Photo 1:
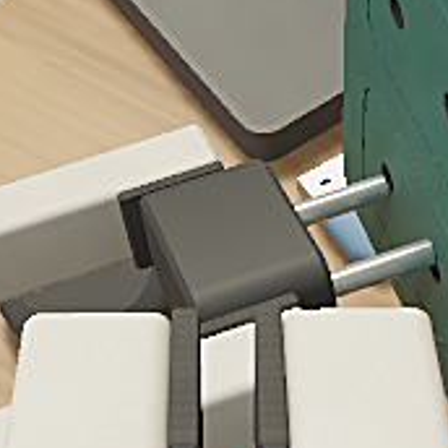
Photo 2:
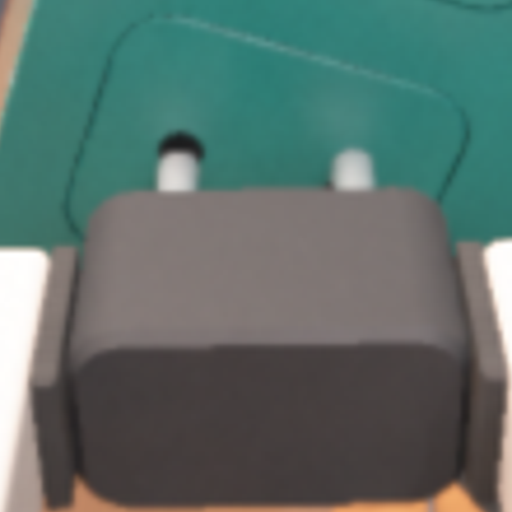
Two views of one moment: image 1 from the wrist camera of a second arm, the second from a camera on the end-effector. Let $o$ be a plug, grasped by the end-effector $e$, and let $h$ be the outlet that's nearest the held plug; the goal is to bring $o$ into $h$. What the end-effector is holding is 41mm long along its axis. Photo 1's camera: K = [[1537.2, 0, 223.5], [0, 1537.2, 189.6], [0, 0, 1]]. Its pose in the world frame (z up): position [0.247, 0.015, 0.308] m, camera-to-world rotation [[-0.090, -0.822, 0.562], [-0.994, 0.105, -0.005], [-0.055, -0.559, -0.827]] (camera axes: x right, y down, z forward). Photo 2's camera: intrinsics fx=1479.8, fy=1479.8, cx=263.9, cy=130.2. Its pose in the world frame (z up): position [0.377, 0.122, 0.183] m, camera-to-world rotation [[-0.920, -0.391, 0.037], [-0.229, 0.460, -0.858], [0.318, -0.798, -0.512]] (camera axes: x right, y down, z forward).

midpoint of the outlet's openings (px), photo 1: (410, 221)
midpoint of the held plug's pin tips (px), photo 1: (409, 217)
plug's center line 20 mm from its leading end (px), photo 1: (294, 256)
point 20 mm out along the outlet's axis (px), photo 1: (296, 260)
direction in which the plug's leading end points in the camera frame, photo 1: [0.94, -0.31, 0.15]
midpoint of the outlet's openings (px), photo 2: (263, 173)
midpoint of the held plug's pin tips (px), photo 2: (265, 165)
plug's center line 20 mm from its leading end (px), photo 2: (267, 279)
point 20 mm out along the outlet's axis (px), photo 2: (264, 288)
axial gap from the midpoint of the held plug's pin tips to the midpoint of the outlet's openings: 0.1 mm
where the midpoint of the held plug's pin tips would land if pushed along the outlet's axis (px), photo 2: (265, 164)
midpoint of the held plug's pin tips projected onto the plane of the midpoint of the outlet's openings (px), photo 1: (410, 217)
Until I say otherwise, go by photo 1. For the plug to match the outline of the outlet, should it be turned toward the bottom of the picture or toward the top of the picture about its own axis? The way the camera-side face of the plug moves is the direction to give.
down
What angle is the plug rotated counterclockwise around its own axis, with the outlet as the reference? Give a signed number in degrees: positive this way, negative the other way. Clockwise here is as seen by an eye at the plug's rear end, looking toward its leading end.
+19
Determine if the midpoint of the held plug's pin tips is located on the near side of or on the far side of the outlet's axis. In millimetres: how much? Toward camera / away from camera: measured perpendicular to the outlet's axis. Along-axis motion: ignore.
1.0 mm to the near side
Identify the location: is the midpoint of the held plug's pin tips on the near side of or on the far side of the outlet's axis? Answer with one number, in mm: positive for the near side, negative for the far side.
+1.0
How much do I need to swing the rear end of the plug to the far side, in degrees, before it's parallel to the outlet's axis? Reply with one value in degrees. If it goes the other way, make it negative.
0
